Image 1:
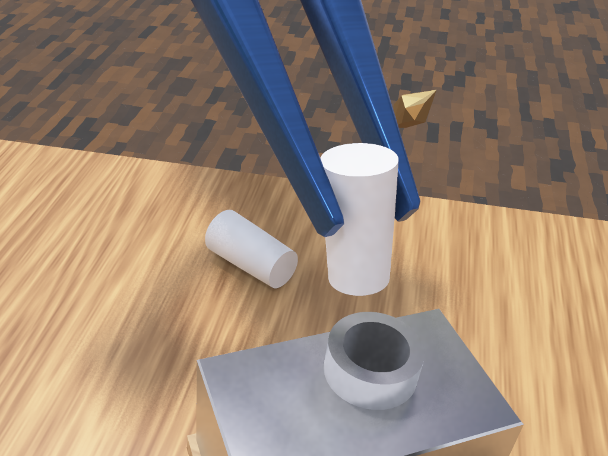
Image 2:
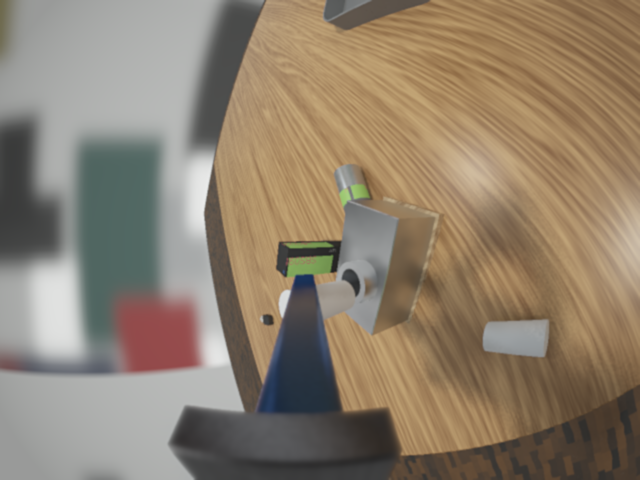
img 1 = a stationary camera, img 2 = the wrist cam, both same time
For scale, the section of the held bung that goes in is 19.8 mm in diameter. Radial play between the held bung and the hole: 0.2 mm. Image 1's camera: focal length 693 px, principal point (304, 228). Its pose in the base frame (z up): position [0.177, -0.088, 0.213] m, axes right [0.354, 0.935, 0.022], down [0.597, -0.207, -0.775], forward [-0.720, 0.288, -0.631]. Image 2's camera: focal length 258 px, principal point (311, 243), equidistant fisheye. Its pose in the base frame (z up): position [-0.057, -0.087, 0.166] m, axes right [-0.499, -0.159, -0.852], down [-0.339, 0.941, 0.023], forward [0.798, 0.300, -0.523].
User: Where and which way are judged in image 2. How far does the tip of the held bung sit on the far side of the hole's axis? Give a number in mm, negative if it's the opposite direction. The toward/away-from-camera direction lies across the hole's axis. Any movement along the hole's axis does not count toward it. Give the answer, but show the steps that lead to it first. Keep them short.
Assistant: Image 2: leading end at (343, 295), hole at (350, 283)
Image 1: leading end at (358, 277), hole at (376, 346)
Let g be the gap along the axis, d the offset away from image 2's camera, and s the offset downward in image 2
s ≈ 6.2 mm
In image 2 it looks 5.6 mm out along the axis: 0.8 g + 0.6 d - 0.01 s = 5.6
In image 1 it looks -9.6 mm across the axis (right is positive): 0.95 d + 0.31 s = -9.6
Solving: g = 16.2 mm, d = -12.1 mm
Answer: -12.1
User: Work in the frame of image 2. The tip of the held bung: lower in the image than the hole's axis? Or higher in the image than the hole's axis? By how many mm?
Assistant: 6.2 mm lower
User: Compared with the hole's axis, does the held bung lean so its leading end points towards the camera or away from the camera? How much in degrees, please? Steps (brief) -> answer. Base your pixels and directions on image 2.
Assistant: Leading end at (343, 295)
10 mm back along its center line: (331, 298)
If it were straight, that would be at (329, 298)
The difference has a component of 1.6 px towards the camera
At about 0.93 px/mm, that's 1.6 / 0.93 = 1.7 mm
Its rear end leans asin(1.7 / 10) = 10° that way, so its leading end points away from the camera
Answer: 10° away
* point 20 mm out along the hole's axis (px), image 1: (387, 297)
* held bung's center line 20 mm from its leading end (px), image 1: (359, 219)
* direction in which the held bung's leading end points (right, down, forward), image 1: [0.04, 0.86, 0.51]
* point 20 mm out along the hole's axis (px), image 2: (325, 289)
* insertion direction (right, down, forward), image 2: [0.86, -0.10, 0.50]
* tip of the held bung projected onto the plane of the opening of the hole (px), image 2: (364, 289)
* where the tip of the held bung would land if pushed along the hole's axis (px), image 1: (351, 316)
